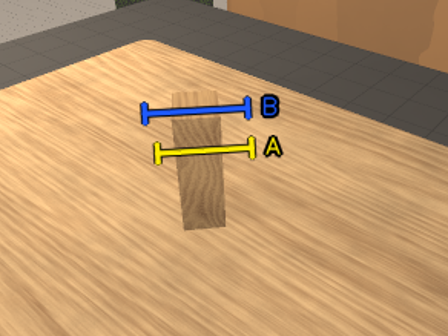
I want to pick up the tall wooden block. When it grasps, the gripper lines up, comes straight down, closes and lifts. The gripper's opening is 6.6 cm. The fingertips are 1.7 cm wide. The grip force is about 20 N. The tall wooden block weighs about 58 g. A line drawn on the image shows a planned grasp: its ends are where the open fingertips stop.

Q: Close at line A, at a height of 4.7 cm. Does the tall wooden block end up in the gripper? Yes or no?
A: Yes
